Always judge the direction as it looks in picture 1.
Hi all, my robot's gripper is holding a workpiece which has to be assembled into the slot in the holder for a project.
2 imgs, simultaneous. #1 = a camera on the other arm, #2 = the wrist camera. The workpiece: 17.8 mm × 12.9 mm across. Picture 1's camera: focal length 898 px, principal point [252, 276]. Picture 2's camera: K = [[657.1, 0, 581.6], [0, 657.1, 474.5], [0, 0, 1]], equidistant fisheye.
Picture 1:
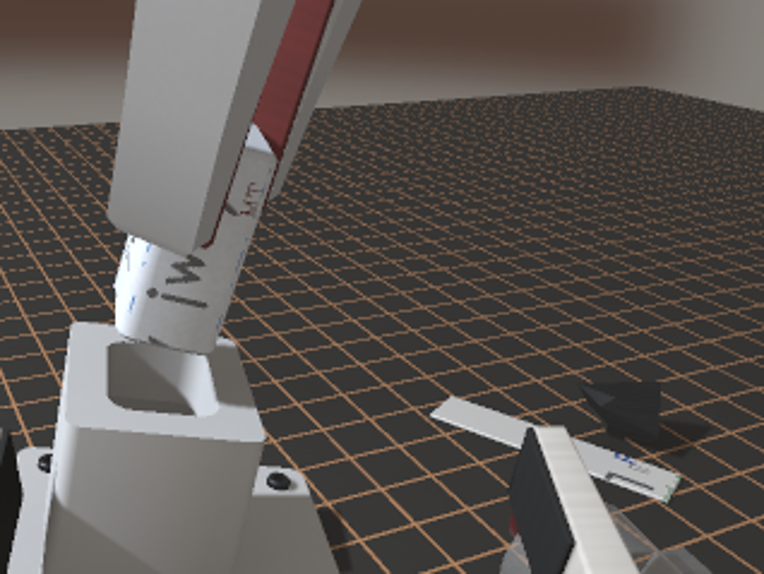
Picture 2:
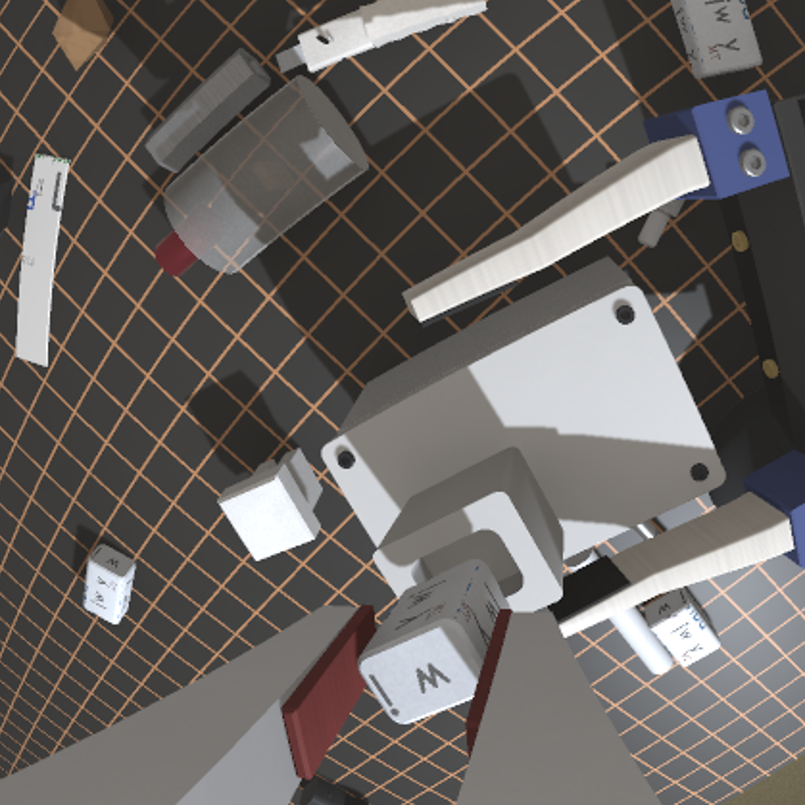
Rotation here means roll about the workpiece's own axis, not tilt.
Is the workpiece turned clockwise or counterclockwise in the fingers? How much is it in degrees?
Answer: 26° counterclockwise

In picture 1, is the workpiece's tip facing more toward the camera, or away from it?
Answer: away

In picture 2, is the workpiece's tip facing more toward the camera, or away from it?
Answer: away

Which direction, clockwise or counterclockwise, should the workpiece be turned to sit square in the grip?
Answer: clockwise
